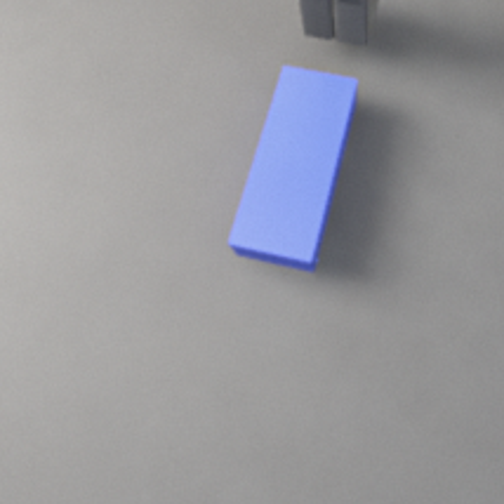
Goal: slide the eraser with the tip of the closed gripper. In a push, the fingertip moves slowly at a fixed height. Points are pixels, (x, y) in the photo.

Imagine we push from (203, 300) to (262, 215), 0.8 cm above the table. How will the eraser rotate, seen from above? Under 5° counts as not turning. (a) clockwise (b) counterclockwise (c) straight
c
